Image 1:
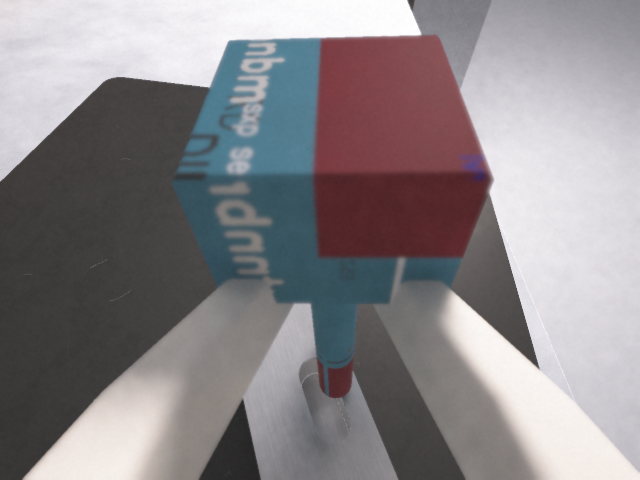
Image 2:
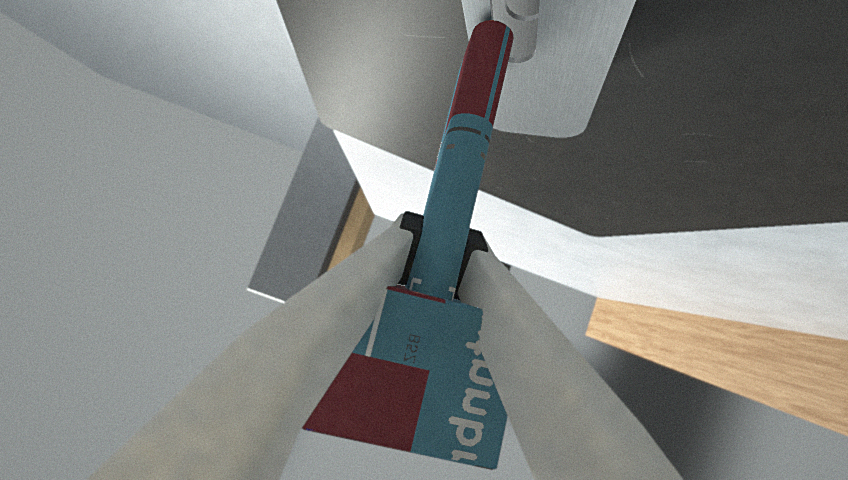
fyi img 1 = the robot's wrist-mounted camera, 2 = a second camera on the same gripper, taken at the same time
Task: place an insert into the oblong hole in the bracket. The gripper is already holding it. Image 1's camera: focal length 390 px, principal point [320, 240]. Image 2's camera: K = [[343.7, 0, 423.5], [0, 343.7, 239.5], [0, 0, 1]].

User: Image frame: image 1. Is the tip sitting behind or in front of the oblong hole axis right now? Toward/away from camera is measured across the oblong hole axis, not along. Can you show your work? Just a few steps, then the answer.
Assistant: Image 1: tip at [335, 357], oblong hole at [323, 397]
Image 2: tip at [484, 54], oblong hole at [514, 24]
Let g be the gap along the axis, d the offset away from image 1's camera, and s the offset to the right in image 1
s ≈ 6.3 mm
In image 1 it looks 17.5 mm out along the axis: 0.31 g + 0.95 d - 0.05 s = 17.5
In image 2 it looks 11.7 mm out along the axis: 0.76 g + 0.64 d - 0.09 s = 11.7
Solving: g = 0.5 mm, d = 18.6 mm
Answer: Behind
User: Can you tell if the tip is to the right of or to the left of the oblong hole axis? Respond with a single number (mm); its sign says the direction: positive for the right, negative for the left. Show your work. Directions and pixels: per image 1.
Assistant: Tip at [335, 357], oblong hole at [323, 397]
Gap along the axis ≈ 0.2 mm
Pushed straight in, it lands at [335, 357]
Its miss has a component of 13.2 px to the right
Scale that way ≈ 2.11 px/mm
Offset = 13.2 / 2.11 = 6.3 mm
Answer: 6.3
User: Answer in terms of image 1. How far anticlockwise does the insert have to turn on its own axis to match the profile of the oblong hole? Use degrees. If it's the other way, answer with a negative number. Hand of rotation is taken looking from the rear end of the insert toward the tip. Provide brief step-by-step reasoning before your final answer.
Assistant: Across its tip, its midline runs from [322, 357] to [348, 357]
Matched to the oblong hole, that would run from [323, 362] to [347, 353]
So it's rolled about 21° clockwise
Answer: 21
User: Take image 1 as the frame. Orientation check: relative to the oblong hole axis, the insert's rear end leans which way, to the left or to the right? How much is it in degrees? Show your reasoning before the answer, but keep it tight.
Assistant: Tip at [335, 357]
50 mm back along its center line: [334, 305]
If it were straight, that would be at [335, 305]
The difference has a component of 1.0 px to the left
At about 2.56 px/mm, that's 1.0 / 2.56 = 0.4 mm
Its rear end leans asin(0.4 / 50) = 0° that way
Answer: 0°
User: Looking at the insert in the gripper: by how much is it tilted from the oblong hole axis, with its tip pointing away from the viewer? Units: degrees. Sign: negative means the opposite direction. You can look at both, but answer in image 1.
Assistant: 0
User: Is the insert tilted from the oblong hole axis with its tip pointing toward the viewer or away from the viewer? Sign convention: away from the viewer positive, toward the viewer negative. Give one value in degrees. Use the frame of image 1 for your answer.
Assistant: 0
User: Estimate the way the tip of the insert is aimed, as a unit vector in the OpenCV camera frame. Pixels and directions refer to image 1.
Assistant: [0.04, 0.64, 0.77]
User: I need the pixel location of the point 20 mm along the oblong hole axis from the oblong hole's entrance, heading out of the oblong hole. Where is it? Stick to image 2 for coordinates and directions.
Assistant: [501, 76]
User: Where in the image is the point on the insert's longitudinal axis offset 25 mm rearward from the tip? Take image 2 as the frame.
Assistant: [470, 112]
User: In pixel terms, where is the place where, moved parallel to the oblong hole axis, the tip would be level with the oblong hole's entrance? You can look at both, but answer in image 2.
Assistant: [484, 54]
